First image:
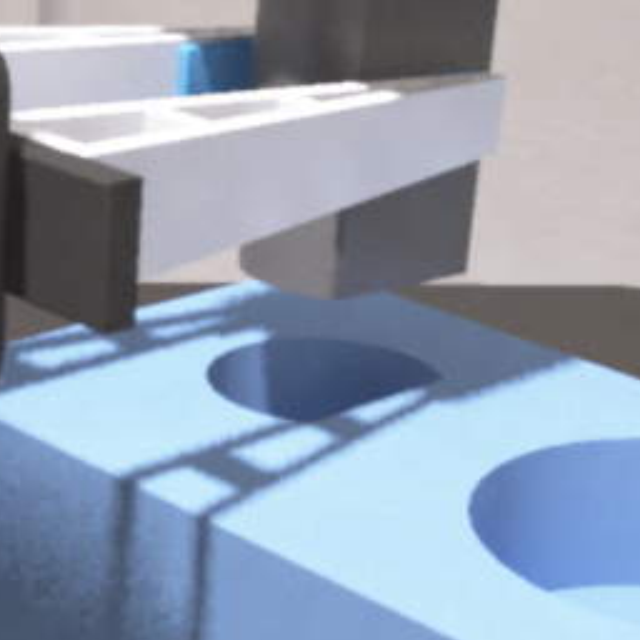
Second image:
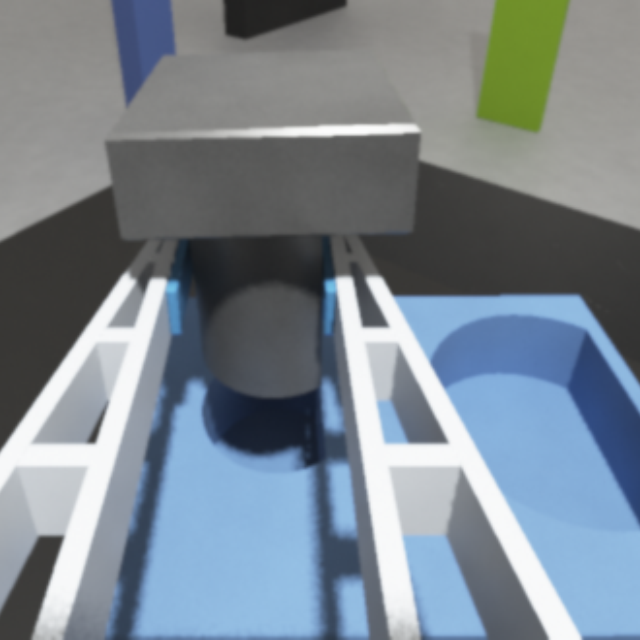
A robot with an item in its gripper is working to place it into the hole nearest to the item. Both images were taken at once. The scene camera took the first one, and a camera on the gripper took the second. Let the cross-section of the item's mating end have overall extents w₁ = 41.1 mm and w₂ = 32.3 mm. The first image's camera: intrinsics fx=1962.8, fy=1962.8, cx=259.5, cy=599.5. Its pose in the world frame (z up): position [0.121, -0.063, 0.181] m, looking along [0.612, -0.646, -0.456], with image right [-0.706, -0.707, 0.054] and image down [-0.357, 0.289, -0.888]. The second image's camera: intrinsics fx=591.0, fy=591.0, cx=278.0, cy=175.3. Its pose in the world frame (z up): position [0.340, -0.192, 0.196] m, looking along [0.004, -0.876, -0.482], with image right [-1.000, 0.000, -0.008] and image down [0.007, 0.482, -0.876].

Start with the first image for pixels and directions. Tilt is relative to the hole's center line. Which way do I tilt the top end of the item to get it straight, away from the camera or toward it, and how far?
Toward the camera, 3 degrees
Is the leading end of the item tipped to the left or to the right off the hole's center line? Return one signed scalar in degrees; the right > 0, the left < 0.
-1
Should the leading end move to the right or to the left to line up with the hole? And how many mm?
Left, 3.6 mm
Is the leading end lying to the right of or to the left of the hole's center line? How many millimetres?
Right, 3.6 mm
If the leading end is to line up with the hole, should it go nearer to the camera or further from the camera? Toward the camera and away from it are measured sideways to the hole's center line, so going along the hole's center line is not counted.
Nearer
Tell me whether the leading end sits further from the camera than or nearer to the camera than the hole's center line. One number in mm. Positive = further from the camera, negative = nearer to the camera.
4.5
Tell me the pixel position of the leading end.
[354, 270]
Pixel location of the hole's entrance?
[326, 379]
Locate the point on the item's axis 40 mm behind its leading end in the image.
[376, 37]
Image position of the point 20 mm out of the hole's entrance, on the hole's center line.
[334, 271]
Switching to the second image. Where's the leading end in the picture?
[275, 340]
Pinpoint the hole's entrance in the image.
[277, 404]
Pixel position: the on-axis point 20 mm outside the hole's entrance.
[276, 353]
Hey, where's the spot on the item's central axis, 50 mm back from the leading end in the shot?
[269, 181]
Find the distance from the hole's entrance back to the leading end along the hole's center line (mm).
18.9 mm
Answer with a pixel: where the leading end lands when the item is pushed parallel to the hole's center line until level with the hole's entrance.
[276, 388]
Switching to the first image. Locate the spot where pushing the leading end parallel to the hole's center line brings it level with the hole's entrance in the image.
[346, 372]
